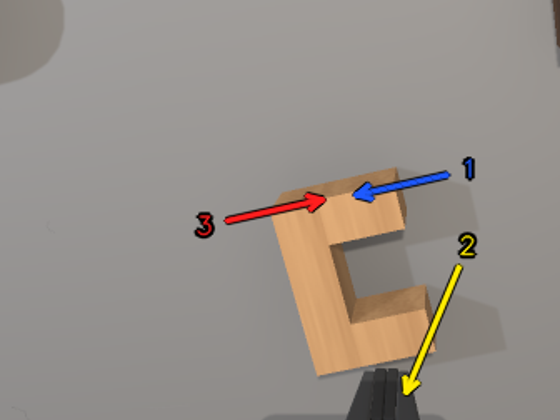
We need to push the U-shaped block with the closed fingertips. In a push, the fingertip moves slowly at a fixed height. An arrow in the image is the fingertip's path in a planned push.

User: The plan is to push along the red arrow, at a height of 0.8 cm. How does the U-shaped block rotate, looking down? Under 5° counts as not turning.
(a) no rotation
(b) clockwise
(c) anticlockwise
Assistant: b
